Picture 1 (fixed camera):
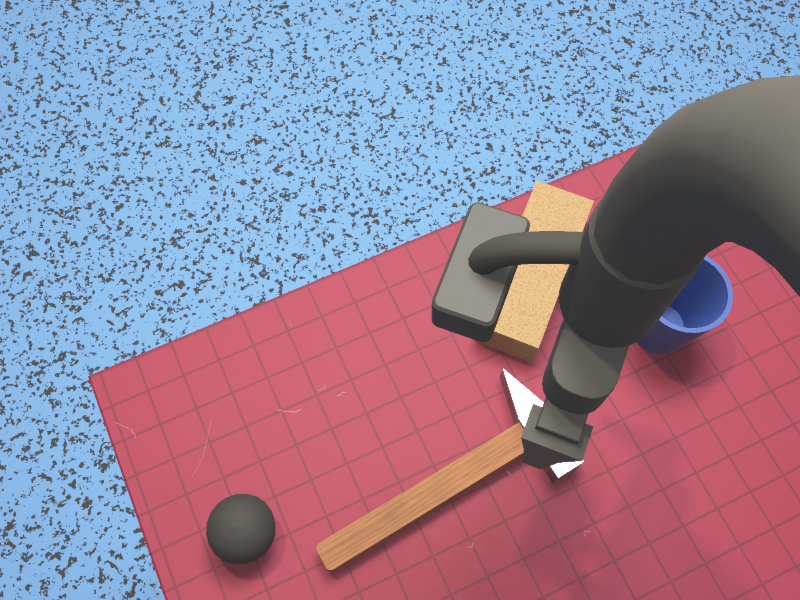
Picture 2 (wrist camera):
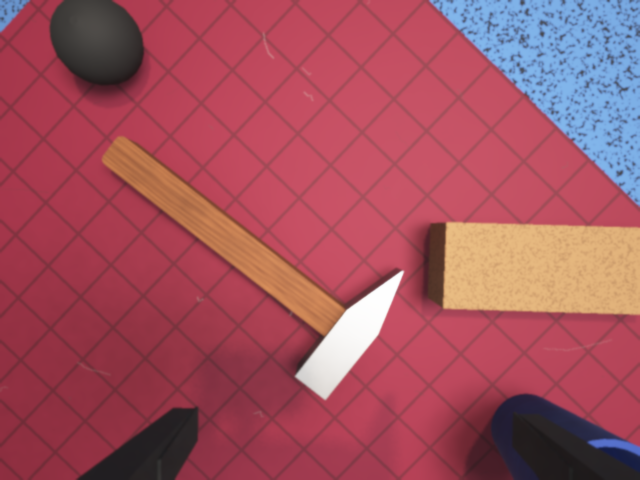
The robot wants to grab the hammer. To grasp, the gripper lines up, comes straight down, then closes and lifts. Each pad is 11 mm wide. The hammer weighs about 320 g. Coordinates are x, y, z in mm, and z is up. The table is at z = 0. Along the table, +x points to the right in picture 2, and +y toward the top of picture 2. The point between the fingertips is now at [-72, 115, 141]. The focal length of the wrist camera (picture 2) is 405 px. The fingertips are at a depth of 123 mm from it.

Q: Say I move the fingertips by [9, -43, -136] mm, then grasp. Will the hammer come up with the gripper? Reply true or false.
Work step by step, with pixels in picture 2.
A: Open fingertips: [278, 386] and [426, 389]
Their height above the table: 5 mm
Way in: clear.
The fingers overlap it by 18 mm from their tips.
They meet a corner or a slope.
That's too steep for friction to hold.
Answer: false

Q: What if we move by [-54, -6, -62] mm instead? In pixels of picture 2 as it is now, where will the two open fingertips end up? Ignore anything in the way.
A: [123, 371] and [330, 375]
